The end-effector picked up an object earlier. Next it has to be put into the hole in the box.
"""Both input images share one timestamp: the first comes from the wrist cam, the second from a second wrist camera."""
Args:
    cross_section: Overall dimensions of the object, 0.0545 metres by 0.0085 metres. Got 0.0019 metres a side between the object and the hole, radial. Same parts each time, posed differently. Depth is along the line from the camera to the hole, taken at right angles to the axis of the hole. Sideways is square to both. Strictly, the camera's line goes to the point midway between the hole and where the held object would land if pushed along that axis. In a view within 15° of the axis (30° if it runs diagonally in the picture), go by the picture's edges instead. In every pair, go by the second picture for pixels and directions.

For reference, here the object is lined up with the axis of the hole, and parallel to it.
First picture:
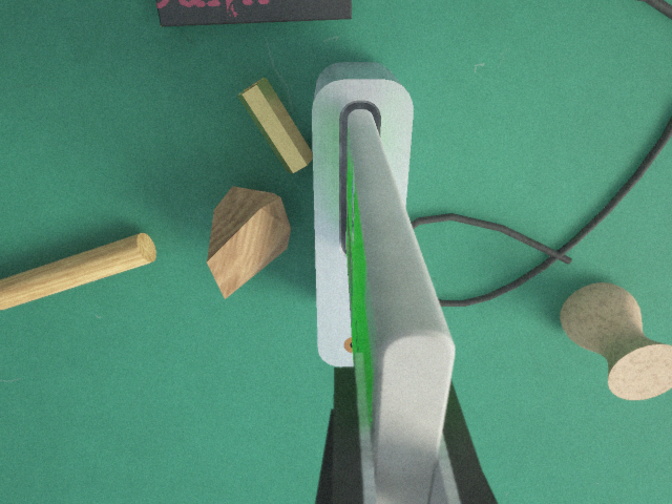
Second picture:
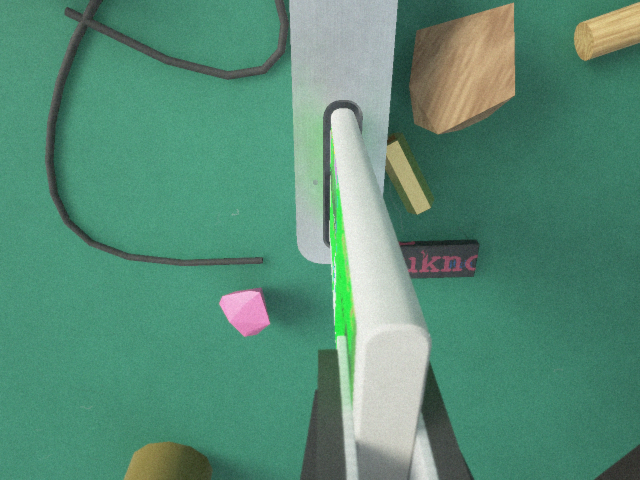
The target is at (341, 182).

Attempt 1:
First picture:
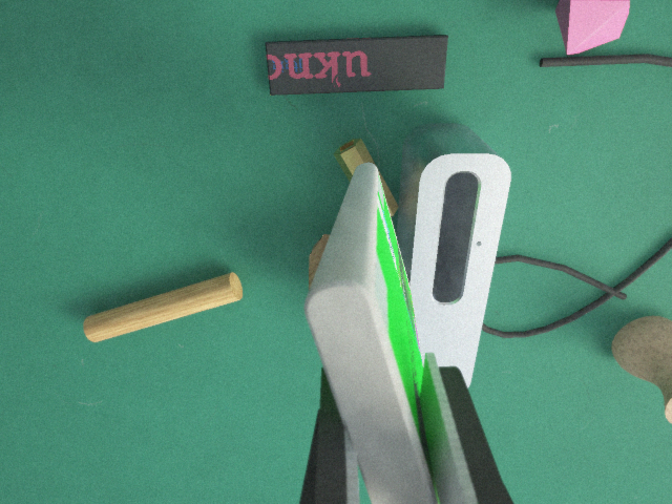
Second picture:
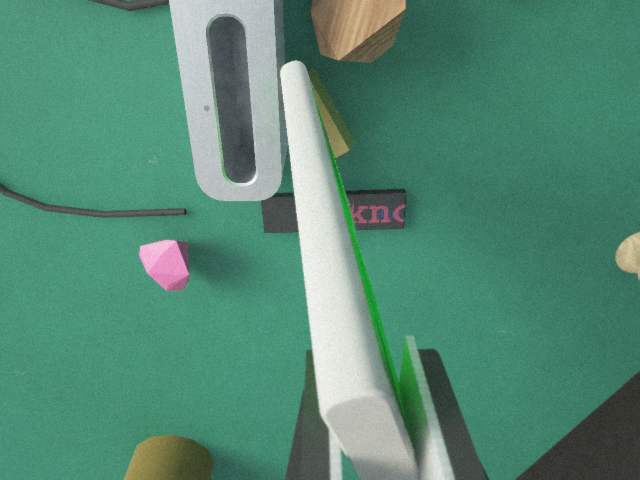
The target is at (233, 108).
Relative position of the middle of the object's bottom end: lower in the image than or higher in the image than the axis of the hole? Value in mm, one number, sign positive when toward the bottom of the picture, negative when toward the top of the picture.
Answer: 8.3
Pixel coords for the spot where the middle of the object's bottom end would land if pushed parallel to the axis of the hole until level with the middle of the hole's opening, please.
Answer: (315, 131)

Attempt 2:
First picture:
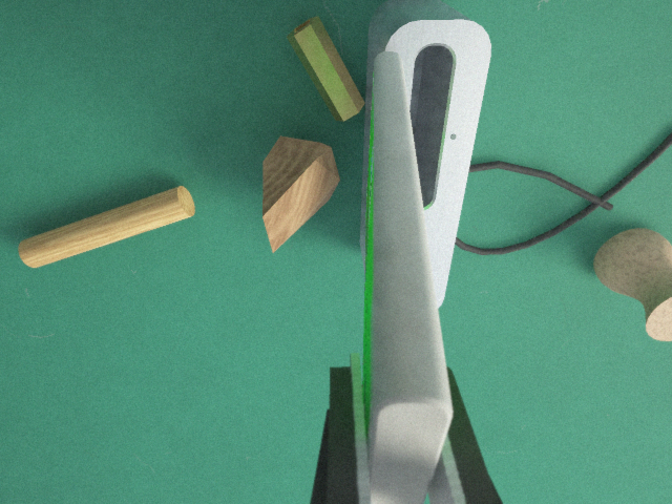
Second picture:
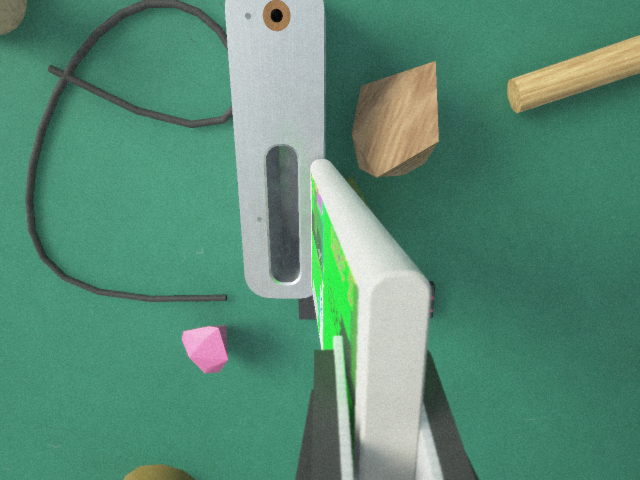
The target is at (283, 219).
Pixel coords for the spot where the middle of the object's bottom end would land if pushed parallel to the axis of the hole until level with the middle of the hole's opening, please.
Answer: (322, 224)

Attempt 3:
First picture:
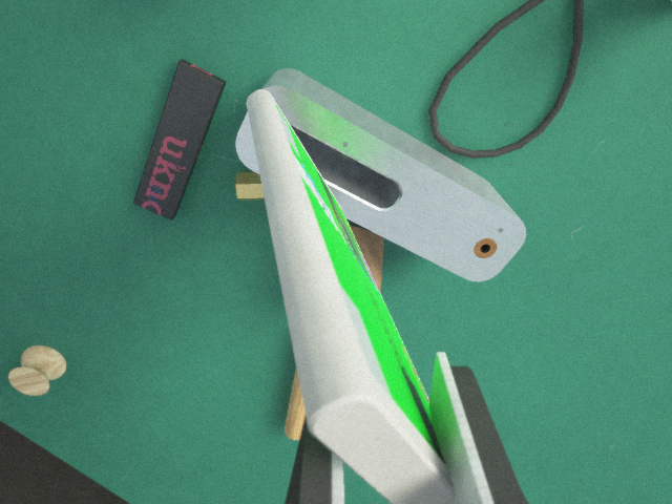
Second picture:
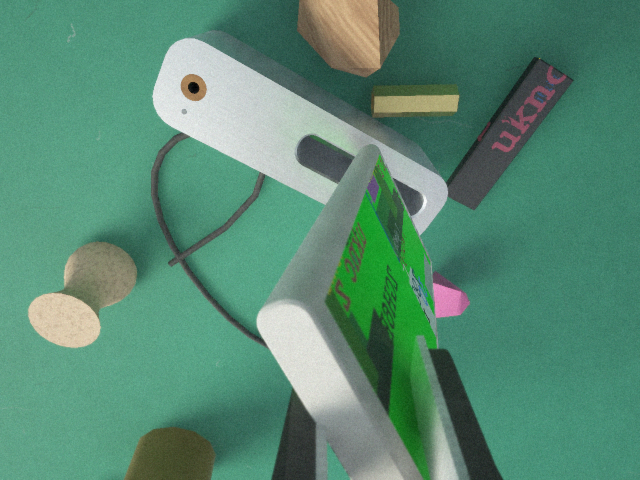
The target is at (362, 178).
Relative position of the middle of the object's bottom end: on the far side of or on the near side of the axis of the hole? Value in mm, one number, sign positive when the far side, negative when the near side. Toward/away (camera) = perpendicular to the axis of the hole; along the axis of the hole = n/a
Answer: 10.6
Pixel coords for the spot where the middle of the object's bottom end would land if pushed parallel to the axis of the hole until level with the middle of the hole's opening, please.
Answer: (389, 194)

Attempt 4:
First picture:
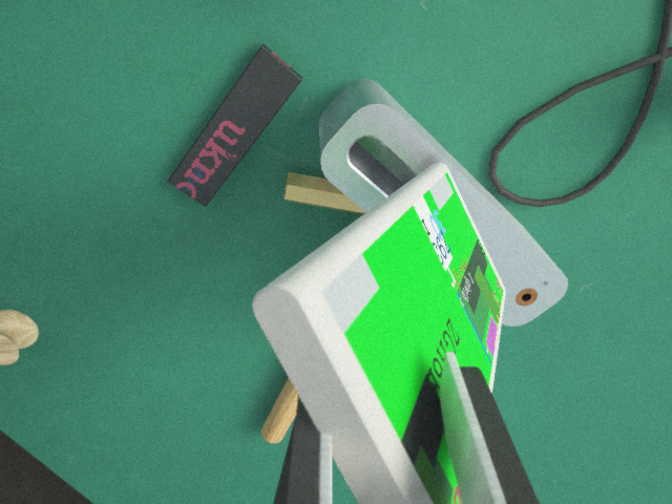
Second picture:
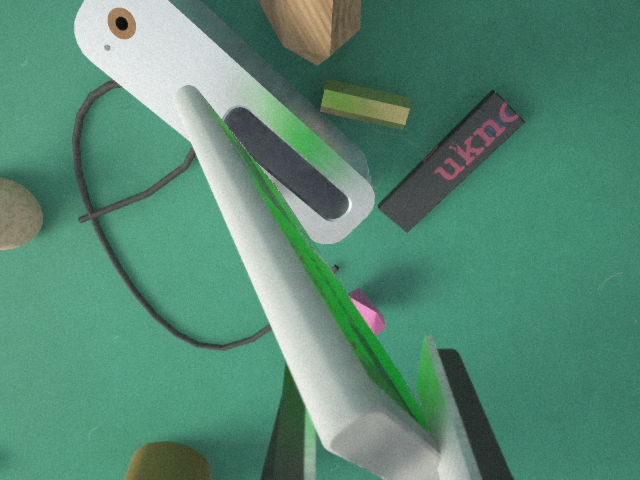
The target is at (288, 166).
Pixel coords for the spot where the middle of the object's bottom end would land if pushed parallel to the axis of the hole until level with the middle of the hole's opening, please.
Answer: (240, 142)
